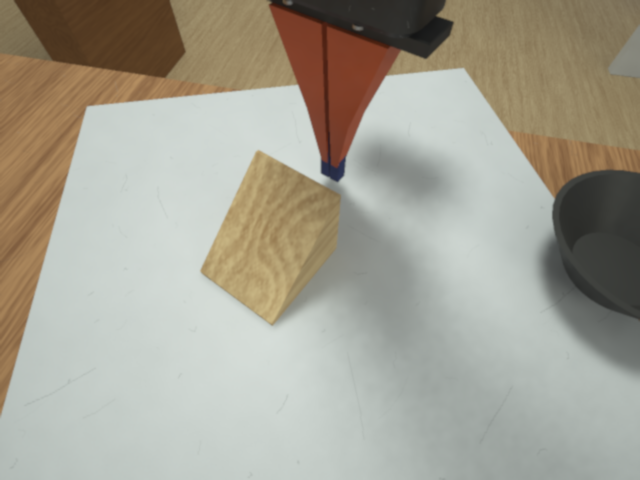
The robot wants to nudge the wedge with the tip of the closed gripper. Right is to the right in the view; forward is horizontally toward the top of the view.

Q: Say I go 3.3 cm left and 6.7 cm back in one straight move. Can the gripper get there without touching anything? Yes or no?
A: No
